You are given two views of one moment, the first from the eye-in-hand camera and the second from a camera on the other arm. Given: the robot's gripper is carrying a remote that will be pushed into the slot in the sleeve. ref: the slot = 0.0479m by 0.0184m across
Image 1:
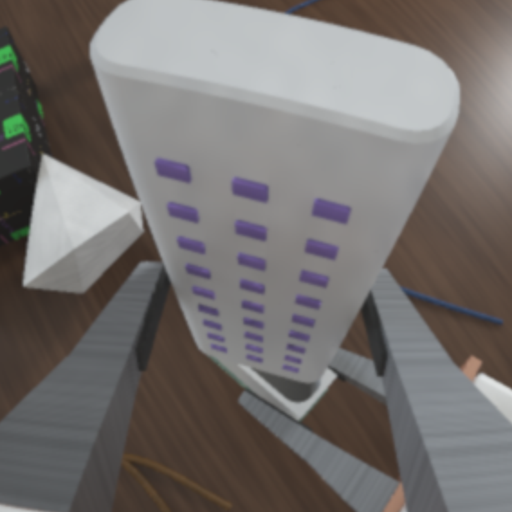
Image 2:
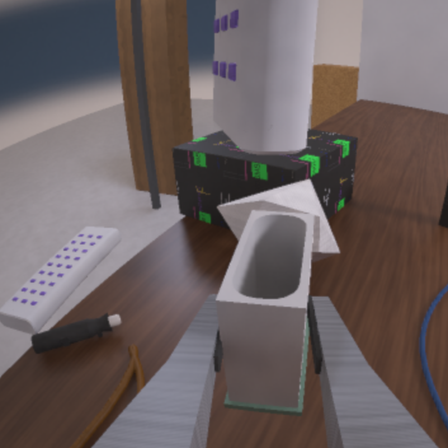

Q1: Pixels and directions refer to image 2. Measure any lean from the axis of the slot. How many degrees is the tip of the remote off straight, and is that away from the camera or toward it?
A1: 2°, toward the camera
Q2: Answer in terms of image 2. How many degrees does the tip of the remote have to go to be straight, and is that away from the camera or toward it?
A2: 2°, away from the camera
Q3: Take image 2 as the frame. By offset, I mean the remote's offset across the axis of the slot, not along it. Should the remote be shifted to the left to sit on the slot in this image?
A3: No
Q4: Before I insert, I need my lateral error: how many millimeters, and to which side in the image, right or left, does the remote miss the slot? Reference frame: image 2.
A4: 5.8 mm, left
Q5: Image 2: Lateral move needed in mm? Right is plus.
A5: 5.8 mm
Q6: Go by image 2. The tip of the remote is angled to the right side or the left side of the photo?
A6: It is angled to the left side.
